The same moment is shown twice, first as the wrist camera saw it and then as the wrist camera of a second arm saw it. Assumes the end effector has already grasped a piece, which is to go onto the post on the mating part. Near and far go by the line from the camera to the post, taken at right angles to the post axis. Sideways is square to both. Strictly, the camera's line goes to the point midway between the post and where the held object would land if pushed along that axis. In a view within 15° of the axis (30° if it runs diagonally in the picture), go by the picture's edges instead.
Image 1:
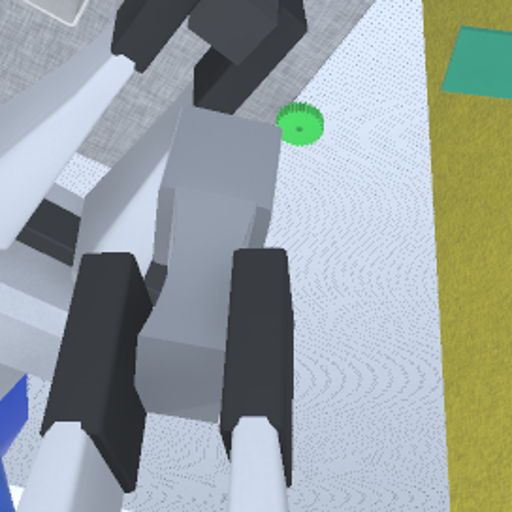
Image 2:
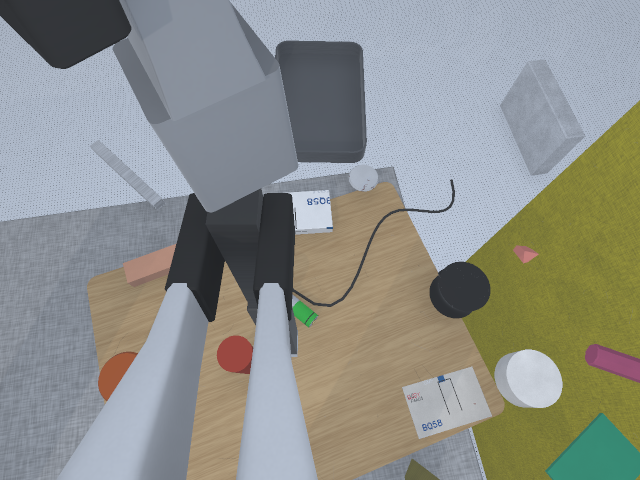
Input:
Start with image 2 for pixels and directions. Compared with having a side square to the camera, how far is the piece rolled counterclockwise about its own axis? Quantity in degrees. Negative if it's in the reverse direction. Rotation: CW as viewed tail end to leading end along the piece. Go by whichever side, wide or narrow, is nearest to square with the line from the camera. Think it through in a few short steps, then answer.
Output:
Across its leading end, its midline runs from (189, 178) to (278, 135)
Square to the camera, that would run from (187, 174) to (280, 139)
So it's rolled about 7° counterclockwise
Answer: 7
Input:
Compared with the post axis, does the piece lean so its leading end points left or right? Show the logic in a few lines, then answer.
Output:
Leading end at (234, 156)
20 mm back along its center line: (198, 69)
If it were straight, that would be at (207, 68)
The difference has a component of 9.1 px left
At about 6.96 px/mm, that's 9.1 / 6.96 = 1.3 mm
Its tail end leans asin(1.3 / 20) = 4° that way, so its leading end points right
Answer: right
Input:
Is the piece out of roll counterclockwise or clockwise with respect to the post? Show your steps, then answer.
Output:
Across its leading end, its midline runs from (189, 178) to (278, 135)
Matched to the post, that would run from (186, 159) to (283, 154)
So it's rolled about 30° counterclockwise
Answer: counterclockwise
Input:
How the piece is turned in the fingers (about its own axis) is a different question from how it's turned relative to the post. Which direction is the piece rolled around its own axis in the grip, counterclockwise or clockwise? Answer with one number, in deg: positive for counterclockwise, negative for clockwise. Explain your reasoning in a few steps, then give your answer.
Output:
Across its leading end, its midline runs from (189, 178) to (278, 135)
Square in the fingers, that would run from (195, 187) to (271, 128)
So it's rolled about 15° clockwise
Answer: -15
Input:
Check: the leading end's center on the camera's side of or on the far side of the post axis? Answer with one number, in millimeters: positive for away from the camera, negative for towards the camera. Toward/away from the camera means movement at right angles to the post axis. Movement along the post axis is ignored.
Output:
-8.9
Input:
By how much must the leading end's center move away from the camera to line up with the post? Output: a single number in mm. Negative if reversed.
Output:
8.9
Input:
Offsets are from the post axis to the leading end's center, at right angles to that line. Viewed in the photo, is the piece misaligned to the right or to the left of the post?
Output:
Right
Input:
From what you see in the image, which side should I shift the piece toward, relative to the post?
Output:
The left
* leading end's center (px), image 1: (226, 154)
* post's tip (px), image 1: (232, 26)
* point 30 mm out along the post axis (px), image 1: (220, 122)
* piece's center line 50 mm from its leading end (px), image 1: (183, 368)
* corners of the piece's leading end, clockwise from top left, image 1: (181, 102), (284, 126), (266, 200), (173, 180)
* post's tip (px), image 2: (233, 202)
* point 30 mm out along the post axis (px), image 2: (202, 119)
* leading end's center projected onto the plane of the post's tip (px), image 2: (255, 226)
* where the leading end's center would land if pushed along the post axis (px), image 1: (235, 67)
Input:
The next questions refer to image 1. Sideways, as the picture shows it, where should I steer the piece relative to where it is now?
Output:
Further left
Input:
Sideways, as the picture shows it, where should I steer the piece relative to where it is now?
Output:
Further left
